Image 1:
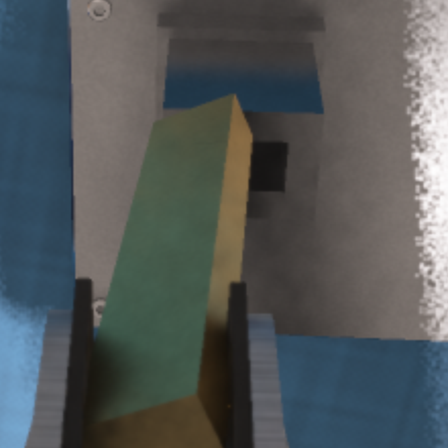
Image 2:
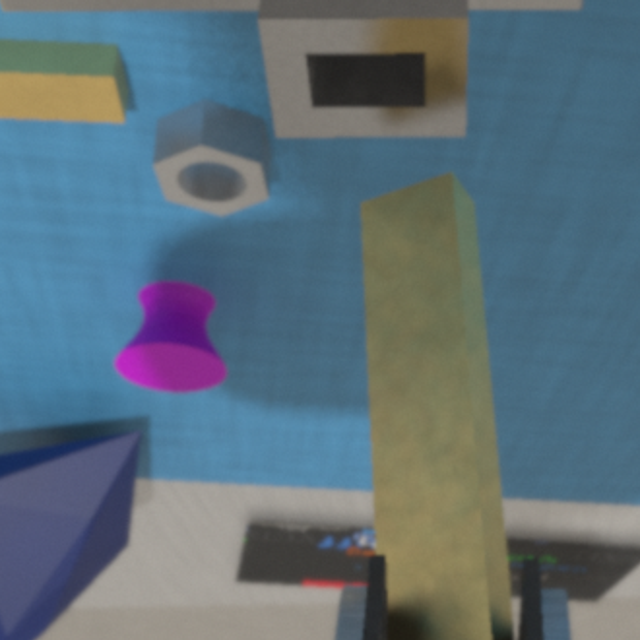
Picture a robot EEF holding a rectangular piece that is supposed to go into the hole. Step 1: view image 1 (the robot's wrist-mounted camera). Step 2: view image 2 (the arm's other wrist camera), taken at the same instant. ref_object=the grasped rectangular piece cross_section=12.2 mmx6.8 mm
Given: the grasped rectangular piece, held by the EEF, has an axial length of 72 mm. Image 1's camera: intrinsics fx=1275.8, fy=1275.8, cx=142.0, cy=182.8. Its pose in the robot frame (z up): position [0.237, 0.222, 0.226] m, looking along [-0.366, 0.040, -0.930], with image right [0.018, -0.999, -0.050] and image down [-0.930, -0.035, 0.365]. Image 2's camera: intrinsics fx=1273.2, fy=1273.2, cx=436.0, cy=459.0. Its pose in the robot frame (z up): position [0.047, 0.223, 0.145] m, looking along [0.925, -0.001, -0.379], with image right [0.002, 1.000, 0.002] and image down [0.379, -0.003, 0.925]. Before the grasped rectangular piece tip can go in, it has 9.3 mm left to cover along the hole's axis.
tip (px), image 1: (202, 128)
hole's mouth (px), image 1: (240, 165)
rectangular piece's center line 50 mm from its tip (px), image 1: (170, 315)
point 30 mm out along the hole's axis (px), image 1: (243, 276)
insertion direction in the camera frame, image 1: [0.05, -0.49, 0.87]
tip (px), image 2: (417, 202)
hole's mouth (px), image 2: (367, 81)
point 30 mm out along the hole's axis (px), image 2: (359, 280)
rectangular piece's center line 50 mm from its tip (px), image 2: (443, 586)
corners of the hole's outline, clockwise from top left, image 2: (305, 53), (425, 52), (426, 107), (311, 108)
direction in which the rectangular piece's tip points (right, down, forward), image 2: [-0.06, -0.89, 0.45]
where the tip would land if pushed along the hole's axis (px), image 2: (418, 146)
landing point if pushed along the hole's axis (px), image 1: (203, 99)
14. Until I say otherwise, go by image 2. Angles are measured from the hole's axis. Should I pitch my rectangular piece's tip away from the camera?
Yes.
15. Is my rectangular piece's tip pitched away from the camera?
No.
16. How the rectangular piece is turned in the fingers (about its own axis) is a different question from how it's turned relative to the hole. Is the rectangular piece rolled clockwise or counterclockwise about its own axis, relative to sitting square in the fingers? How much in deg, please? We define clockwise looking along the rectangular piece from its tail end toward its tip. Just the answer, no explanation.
counterclockwise, 24.2 degrees
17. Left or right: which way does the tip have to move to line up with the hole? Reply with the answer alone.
left
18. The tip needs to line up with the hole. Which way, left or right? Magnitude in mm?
left, 6.4 mm
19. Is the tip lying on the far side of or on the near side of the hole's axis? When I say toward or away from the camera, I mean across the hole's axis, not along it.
far side
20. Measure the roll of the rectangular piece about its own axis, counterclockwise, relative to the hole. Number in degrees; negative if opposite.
24.4
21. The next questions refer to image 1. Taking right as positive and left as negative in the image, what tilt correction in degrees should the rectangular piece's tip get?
-3.2°
